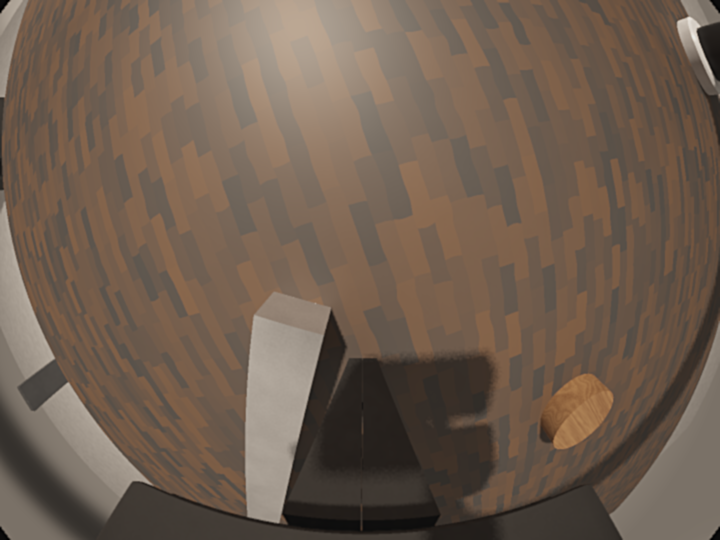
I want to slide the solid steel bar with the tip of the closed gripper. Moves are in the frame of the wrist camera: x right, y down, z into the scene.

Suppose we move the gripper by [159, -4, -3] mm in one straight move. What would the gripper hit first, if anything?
Nothing
